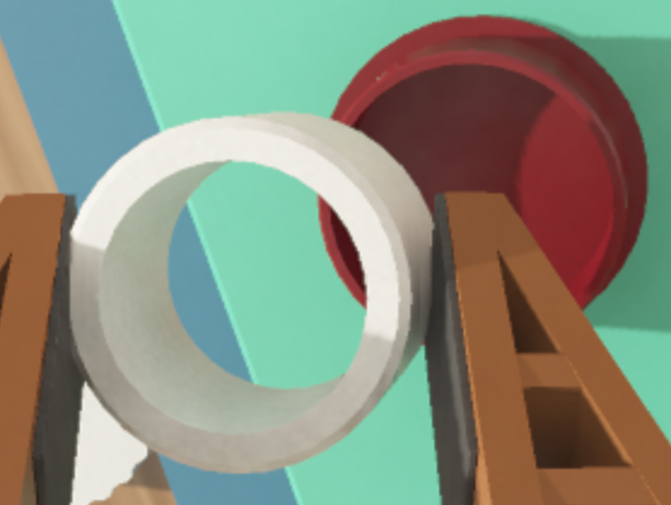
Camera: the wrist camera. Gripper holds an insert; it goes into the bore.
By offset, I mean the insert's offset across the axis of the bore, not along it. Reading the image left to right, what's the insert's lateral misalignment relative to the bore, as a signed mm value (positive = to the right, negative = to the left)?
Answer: -14.0 mm
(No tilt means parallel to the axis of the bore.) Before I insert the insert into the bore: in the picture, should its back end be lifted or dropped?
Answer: Dropped
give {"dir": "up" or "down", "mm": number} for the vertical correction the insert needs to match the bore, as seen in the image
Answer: {"dir": "up", "mm": 1.3}
